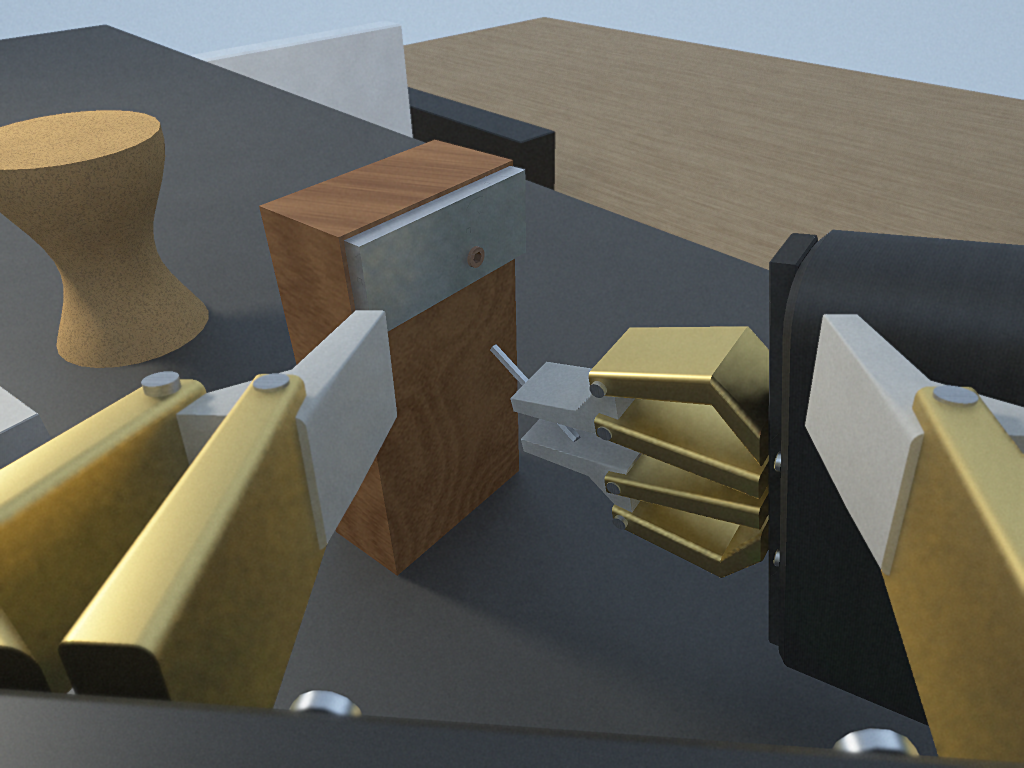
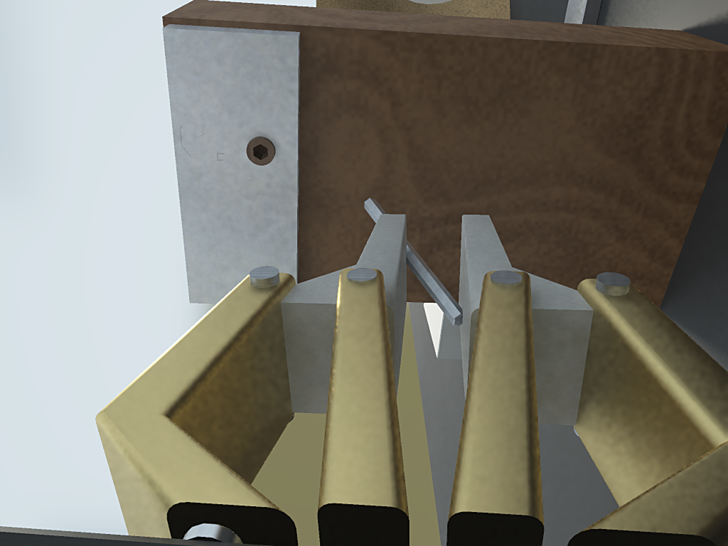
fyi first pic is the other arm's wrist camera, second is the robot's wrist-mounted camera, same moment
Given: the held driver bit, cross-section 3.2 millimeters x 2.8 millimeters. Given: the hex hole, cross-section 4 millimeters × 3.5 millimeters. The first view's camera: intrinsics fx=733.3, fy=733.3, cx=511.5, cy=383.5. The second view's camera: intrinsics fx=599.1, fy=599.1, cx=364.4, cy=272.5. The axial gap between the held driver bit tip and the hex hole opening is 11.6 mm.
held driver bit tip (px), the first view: (493, 347)
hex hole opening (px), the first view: (477, 257)
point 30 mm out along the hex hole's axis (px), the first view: (551, 284)
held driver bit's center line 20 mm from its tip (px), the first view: (531, 389)
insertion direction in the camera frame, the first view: [-0.77, -0.36, 0.52]
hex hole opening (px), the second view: (260, 152)
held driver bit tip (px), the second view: (369, 203)
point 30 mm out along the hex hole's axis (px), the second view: (243, 201)
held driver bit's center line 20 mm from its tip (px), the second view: (407, 252)
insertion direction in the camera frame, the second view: [-0.04, -0.50, 0.86]
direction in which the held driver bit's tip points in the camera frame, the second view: [-0.39, -0.60, 0.70]
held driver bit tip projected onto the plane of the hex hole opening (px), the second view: (367, 184)
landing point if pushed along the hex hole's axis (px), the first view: (467, 336)
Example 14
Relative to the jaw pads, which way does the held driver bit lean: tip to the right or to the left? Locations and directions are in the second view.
left
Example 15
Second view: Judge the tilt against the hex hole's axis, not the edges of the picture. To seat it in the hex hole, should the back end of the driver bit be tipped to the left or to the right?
left
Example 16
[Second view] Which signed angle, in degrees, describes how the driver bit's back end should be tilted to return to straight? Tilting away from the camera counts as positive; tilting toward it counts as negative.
-7°
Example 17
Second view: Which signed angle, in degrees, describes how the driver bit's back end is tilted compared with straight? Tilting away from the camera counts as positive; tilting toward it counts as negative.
+7°
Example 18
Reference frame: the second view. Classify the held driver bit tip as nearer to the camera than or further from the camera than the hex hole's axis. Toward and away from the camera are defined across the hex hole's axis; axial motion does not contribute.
further
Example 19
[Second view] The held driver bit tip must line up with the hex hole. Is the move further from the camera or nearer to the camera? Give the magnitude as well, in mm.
5 mm nearer
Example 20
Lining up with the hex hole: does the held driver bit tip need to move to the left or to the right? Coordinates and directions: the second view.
left
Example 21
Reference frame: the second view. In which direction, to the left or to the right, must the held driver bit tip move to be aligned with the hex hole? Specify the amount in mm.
27 mm left
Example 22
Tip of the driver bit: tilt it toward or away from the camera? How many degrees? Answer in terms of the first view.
Away, 7°
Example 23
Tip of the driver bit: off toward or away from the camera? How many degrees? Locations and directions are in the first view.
Toward, 7°
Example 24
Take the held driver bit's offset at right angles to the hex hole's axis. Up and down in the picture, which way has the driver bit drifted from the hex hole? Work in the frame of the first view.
Down
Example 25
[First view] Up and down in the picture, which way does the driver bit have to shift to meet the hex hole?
Up
